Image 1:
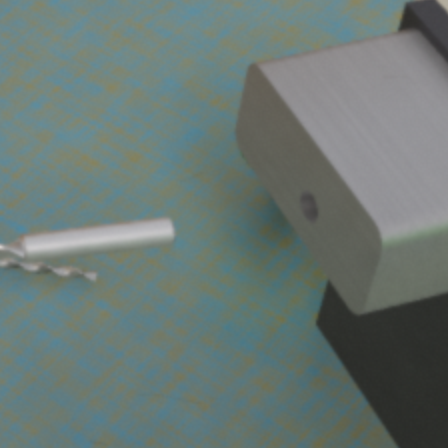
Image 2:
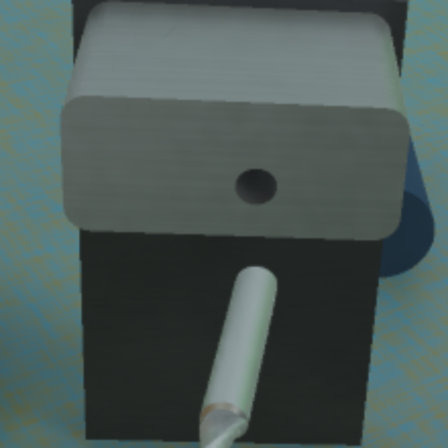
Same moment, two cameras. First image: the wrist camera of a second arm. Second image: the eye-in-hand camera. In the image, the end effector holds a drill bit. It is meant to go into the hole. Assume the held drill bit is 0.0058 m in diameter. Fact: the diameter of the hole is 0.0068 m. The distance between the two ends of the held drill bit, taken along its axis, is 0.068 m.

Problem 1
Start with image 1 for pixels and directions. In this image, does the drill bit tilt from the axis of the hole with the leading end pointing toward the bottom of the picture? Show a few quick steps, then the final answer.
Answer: Leading end at (171, 230)
30 mm back along its center line: (22, 249)
If it were straight, that would be at (28, 264)
The difference has a component of 16.7 px toward the top of the picture
At about 5.15 px/mm, that's 16.7 / 5.15 = 3.2 mm
Its rear end leans asin(3.2 / 30) = 6° that way, so its leading end points toward the bottom of the picture
So: Yes
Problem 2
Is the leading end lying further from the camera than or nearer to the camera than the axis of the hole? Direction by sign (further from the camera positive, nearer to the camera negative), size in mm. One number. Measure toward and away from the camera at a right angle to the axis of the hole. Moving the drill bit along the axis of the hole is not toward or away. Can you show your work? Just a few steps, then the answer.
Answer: Image 1: leading end at (171, 230), hole at (309, 206)
Image 2: leading end at (257, 282), hole at (256, 186)
Let g be the gap along the axis, d the offset away from image 1's camera, and s the offset downward in image 1
s ≈ -1.6 mm
In image 1 it looks 26.3 mm out along the axis: 0.9 g + 0.44 d = 26.3
In image 2 it looks 0.2 mm across the axis (right is positive): -0.66 d + 0.75 s = 0.2
Solving: g = 30.3 mm, d = -2.1 mm
So: -2.1
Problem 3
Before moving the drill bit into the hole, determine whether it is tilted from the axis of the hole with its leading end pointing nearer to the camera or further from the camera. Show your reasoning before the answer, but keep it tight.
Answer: If it were straight, the drill bit would be seen about 68° from end-on
It's seen about 73° from end-on
Its rear end leans 73 - 68 = 5° further from the camera, so its leading end points nearer to the camera
So: Nearer
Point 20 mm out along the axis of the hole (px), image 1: (217, 228)
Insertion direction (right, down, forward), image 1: [0.96, -0.21, 0.17]
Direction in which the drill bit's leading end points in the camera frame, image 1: [0.99, -0.12, 0.08]
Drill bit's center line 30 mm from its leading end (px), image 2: (223, 421)
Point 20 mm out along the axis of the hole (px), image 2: (255, 256)
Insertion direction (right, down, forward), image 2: [-0.04, -0.50, 0.86]
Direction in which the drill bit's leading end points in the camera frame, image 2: [0.08, -0.48, 0.87]
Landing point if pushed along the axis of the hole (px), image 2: (257, 172)
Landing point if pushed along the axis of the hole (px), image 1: (311, 197)
